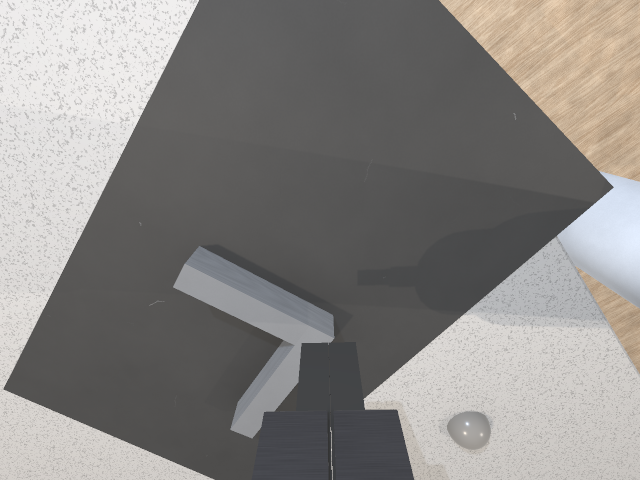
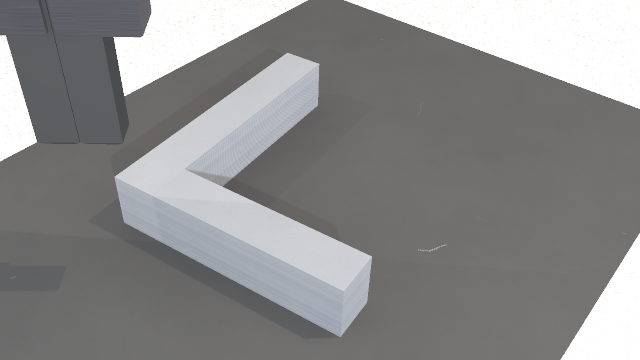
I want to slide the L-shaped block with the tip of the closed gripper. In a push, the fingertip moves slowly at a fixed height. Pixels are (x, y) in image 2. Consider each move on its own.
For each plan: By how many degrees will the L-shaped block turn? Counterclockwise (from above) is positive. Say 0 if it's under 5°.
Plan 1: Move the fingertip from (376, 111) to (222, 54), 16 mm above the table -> 35
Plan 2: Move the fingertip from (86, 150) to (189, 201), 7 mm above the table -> 20
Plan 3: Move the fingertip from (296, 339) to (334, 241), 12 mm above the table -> 24
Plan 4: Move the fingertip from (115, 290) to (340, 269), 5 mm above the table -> 22
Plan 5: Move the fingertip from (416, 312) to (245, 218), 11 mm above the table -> -16
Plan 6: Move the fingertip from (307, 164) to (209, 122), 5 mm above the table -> 28
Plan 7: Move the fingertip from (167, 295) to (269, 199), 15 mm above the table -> 22
